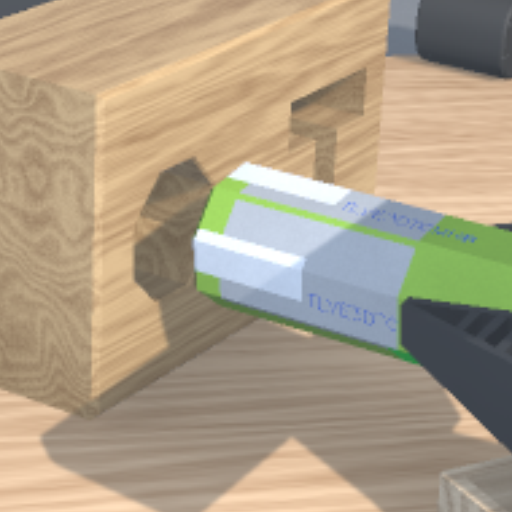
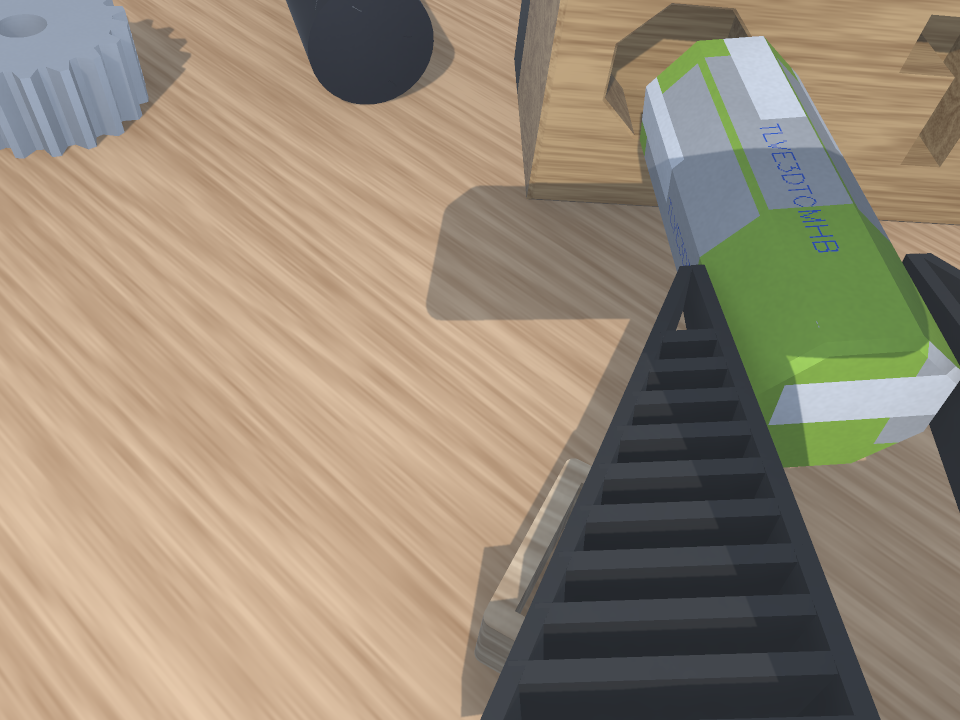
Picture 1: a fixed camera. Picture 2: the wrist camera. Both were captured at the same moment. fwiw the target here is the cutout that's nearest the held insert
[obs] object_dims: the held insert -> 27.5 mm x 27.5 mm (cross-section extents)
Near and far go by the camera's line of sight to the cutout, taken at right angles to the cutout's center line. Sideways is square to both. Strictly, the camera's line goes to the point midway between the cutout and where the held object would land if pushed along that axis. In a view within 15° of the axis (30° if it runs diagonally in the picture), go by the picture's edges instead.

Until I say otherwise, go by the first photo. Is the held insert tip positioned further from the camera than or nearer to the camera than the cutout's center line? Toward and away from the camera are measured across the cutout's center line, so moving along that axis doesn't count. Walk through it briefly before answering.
The first photo: tip at (228, 233), cutout at (175, 231)
The second photo: tip at (714, 105), cutout at (680, 78)
Let g be the gap along the axis, d the offset away from the first photo's camera, and s the offset downward in the first photo
s ≈ -2.6 mm
In the first photo it looks 10.3 mm out along the axis: 0.86 g + 0.52 d = 10.3
In the second photo it looks 4.2 mm across the axis (right is positive): 0.52 d - 0.85 s = 4.2
Solving: g = 9.7 mm, d = 3.8 mm
Answer: Further
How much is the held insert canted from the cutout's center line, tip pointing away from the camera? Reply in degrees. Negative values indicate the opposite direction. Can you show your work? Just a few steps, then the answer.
Tip at (228, 233)
50 mm back along its center line: (448, 295)
If it were straight, that would be at (446, 296)
The difference has a component of 1.6 px further from the camera
At about 2.1 px/mm, that's 1.6 / 2.1 = 0.8 mm
Its back end leans asin(0.8 / 50) = 1° that way, so its tip points nearer to the camera
Answer: -1
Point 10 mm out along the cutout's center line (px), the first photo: (216, 243)
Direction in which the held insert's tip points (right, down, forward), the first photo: [-0.85, -0.27, 0.46]
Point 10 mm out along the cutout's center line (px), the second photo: (690, 107)
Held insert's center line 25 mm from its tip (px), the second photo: (748, 188)
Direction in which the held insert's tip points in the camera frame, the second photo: [-0.04, -0.78, 0.63]
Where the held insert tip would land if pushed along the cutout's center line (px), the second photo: (704, 77)
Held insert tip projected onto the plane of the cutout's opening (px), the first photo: (187, 221)
